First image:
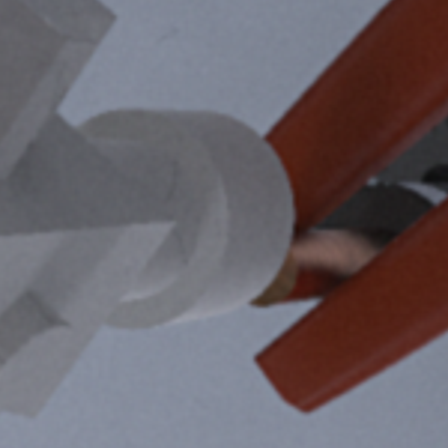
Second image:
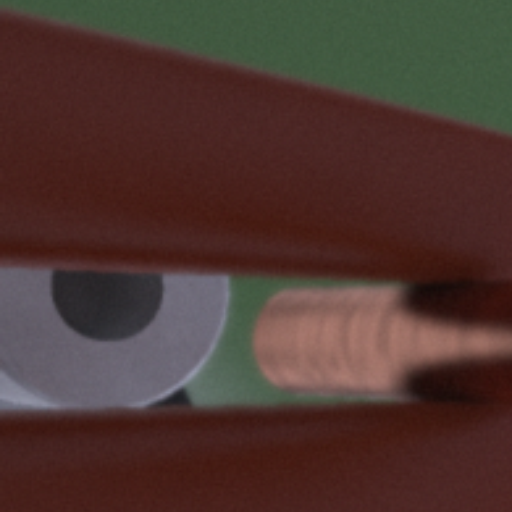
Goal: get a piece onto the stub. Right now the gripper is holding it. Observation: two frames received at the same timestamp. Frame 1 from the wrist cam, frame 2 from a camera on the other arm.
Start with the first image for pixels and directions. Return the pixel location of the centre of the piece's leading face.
[200, 213]
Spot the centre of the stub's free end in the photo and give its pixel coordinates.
[261, 270]
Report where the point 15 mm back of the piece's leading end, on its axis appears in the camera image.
[83, 222]
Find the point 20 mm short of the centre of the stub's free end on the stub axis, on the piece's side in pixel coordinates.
[144, 281]
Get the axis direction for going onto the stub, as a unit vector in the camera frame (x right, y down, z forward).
[0.51, -0.02, 0.86]
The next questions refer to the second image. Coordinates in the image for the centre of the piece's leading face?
[108, 287]
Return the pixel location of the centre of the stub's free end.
[303, 340]
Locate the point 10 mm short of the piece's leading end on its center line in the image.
[38, 287]
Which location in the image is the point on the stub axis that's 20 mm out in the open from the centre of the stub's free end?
[111, 338]
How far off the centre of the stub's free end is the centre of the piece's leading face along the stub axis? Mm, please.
13.3 mm
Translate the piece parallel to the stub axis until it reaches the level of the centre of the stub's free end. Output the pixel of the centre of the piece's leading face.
[240, 282]
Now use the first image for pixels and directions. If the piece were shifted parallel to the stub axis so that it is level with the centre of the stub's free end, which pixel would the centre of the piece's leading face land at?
[273, 212]
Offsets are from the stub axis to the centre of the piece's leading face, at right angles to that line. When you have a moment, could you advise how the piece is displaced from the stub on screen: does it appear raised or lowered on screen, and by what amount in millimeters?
Raised, 4.2 mm
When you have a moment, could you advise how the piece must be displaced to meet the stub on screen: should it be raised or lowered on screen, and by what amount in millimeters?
Lowered, 4.2 mm
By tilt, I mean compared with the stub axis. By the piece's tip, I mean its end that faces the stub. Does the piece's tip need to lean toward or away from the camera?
It needs to lean away from the camera.
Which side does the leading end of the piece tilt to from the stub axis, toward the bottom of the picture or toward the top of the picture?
up
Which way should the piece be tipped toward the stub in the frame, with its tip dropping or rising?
dropping
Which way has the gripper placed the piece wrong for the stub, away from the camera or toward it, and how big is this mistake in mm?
Toward the camera, 1.2 mm.
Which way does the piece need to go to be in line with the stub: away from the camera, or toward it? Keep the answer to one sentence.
It needs to go away from the camera.
